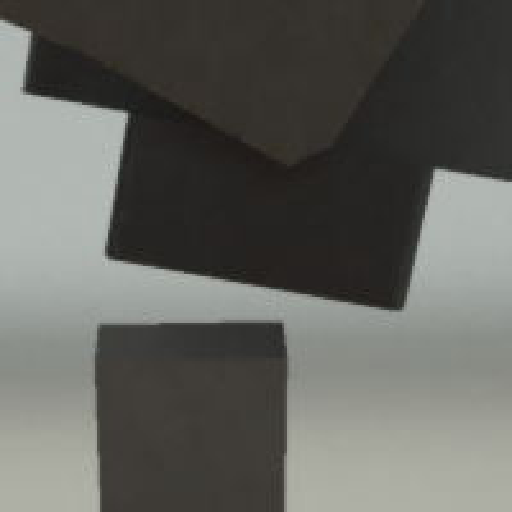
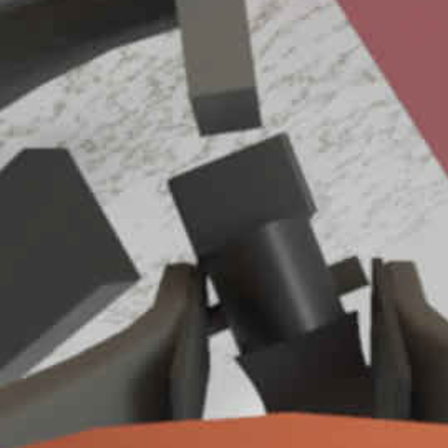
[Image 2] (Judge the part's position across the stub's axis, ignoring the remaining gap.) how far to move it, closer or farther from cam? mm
closer, 4.7 mm

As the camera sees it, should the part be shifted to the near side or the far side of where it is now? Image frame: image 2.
the near side

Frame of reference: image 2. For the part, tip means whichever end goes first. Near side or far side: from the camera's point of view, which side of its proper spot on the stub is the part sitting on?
Far side

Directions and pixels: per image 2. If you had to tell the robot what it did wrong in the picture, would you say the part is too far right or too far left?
I'd say it's too far left.

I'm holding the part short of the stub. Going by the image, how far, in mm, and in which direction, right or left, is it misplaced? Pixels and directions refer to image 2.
1.1 mm, left

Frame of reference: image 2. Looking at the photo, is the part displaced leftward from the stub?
Yes

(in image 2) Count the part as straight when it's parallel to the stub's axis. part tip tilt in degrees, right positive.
-14

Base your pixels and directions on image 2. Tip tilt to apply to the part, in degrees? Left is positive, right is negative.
-14°

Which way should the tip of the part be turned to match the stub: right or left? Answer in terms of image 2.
Right

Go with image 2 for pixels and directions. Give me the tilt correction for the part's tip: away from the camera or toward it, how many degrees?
Away from the camera, 11°

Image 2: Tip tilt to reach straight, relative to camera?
11° away from the camera.
